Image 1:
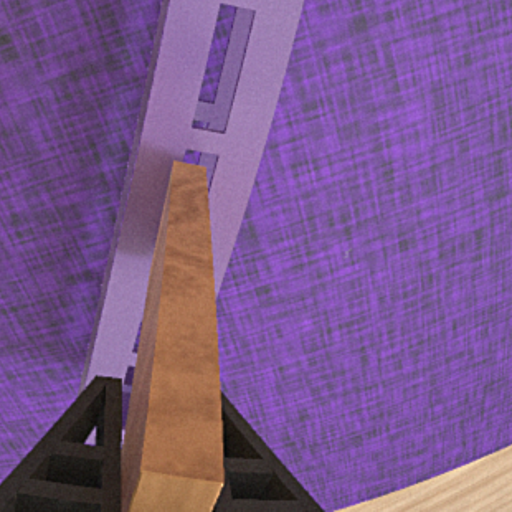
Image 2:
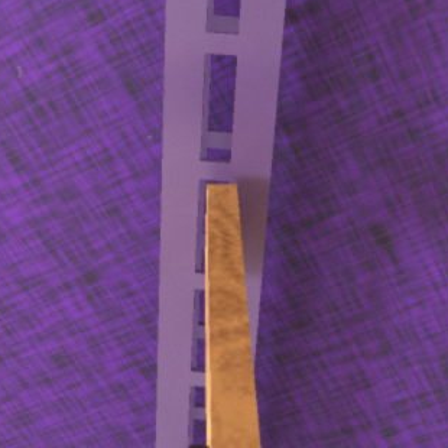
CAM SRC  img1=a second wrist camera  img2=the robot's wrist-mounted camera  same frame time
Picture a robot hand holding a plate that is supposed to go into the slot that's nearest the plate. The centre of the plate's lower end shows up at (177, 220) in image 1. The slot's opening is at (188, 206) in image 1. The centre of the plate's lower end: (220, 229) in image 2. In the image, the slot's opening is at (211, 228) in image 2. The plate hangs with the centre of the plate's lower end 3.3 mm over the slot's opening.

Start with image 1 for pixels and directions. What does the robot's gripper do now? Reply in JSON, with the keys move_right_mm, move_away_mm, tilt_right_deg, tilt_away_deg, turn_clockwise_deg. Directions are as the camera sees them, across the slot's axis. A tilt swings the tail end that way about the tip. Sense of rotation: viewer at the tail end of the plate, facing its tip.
{"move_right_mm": 2.7, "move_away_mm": -1.0, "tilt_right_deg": 4, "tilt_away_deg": 8, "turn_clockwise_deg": 1}
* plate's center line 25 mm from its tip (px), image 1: (173, 276)
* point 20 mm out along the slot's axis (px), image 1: (196, 259)
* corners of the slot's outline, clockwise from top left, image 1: (185, 148), (219, 154), (190, 258), (159, 253)
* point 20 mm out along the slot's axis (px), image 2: (203, 278)
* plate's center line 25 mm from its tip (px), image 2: (223, 308)
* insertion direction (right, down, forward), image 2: [0.07, -0.33, 0.94]
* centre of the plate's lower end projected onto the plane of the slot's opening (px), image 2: (221, 222)
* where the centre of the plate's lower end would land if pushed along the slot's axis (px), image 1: (176, 212)
